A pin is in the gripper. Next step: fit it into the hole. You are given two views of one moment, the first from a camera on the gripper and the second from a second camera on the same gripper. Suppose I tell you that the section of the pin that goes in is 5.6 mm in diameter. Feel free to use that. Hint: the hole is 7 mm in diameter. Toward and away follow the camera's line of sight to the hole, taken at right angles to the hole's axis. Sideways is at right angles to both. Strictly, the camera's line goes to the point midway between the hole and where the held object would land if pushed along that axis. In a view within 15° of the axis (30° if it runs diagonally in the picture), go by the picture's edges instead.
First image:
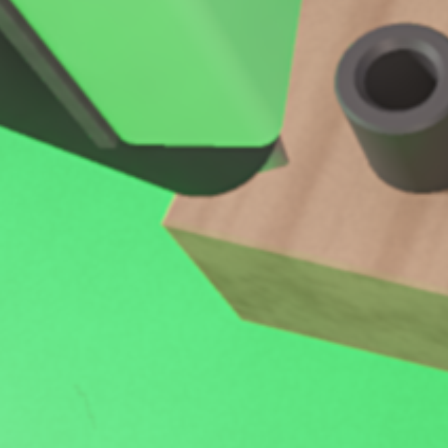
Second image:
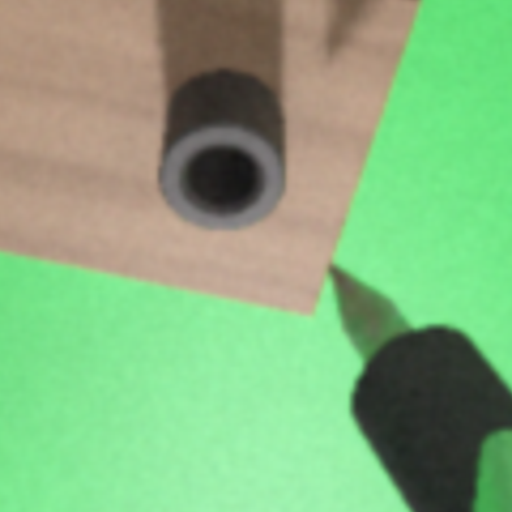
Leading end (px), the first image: (284, 161)
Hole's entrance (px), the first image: (399, 74)
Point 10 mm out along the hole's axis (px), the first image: (370, 4)
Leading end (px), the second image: (332, 266)
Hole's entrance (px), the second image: (222, 179)
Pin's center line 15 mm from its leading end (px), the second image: (401, 363)
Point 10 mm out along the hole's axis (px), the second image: (219, 240)
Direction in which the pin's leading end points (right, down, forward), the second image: [-0.36, -0.41, 0.84]
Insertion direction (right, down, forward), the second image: [0.00, -0.42, 0.91]
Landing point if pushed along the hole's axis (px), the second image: (331, 255)
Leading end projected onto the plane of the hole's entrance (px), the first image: (291, 172)
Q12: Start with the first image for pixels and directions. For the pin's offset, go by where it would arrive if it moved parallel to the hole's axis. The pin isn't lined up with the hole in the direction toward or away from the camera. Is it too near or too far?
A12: Too near
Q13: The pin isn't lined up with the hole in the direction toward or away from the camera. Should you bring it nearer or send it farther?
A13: Farther
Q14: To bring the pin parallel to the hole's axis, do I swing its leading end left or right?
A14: Left
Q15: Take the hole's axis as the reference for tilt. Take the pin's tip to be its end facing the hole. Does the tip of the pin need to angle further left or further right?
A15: Further left
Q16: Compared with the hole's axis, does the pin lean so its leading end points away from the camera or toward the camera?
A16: Away
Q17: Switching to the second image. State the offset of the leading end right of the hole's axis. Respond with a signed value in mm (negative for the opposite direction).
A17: 10.5
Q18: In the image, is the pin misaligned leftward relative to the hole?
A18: No
